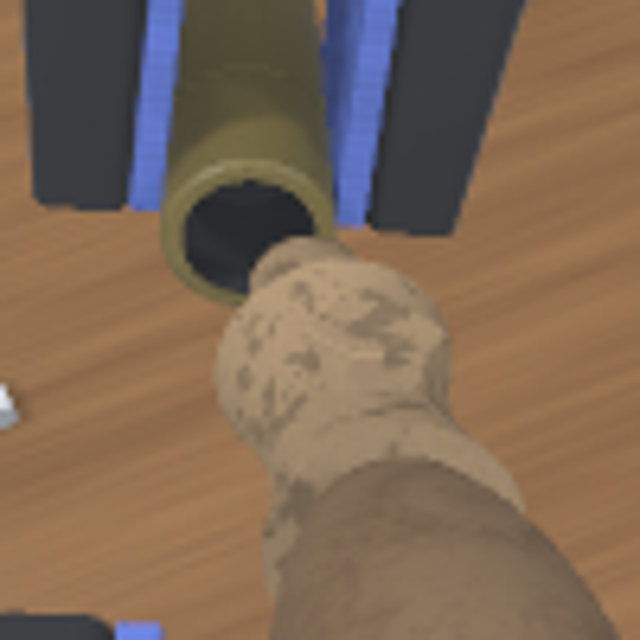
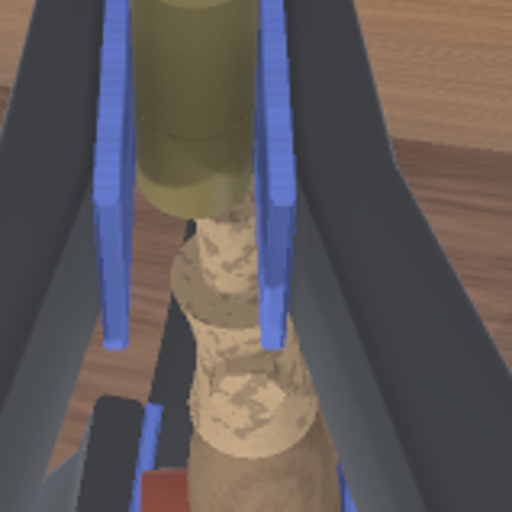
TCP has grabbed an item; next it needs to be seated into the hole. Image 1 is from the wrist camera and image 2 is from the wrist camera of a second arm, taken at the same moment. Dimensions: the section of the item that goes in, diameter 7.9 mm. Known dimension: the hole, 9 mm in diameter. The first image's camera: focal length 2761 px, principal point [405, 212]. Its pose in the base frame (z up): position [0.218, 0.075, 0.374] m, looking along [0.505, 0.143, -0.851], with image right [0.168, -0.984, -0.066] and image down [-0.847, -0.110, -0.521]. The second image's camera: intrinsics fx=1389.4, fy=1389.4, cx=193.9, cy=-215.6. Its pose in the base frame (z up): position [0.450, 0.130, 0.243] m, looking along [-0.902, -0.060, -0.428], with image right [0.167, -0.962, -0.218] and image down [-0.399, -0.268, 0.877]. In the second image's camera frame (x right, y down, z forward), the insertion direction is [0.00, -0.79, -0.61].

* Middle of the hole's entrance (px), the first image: [249, 238]
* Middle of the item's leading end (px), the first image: [307, 287]
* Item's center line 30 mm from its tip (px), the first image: [388, 523]
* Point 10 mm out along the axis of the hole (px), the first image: [252, 323]
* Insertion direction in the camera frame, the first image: [-0.07, -0.54, 0.84]
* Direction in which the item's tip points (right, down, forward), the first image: [-0.18, -0.41, 0.89]
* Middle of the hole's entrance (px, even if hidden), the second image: [194, 171]
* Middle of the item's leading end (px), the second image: [230, 195]
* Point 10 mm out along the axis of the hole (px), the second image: [194, 230]
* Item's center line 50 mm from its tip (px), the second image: [264, 496]
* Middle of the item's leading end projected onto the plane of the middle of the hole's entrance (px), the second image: [231, 167]
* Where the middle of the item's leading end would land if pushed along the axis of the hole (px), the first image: [304, 248]

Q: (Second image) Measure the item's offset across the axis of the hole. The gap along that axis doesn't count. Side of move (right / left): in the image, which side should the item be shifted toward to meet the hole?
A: Left

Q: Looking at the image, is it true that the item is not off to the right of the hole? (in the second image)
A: No

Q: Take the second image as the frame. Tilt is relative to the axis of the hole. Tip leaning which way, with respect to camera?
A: Away from the camera.

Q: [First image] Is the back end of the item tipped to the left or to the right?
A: right
